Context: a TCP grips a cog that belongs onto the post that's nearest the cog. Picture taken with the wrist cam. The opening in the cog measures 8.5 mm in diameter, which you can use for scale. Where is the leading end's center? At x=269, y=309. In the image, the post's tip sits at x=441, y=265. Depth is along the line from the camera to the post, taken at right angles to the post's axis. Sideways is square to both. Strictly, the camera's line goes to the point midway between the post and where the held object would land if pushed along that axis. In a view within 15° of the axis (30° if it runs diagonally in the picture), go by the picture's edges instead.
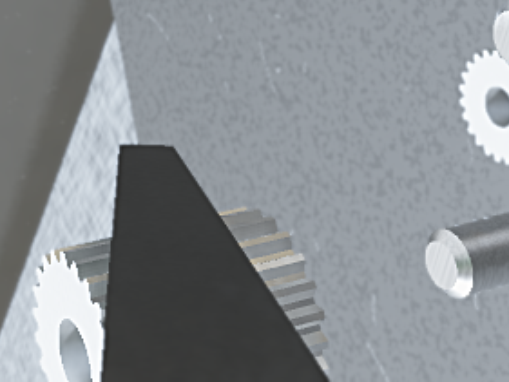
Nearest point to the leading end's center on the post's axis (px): x=276, y=308
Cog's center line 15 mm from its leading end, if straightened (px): x=147, y=340
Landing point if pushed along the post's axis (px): x=432, y=266
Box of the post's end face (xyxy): [425, 241, 457, 289]
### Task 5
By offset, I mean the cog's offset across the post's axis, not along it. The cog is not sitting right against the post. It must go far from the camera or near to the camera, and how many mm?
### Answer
Near to the camera, by 2 mm.
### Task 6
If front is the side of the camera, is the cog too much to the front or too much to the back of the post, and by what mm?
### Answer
Too much to the back, 2 mm.
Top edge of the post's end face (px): x=433, y=241
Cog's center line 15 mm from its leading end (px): x=147, y=340
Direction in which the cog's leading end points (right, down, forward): [0.92, -0.12, 0.36]
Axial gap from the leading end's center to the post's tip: 22 mm
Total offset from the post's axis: 2 mm
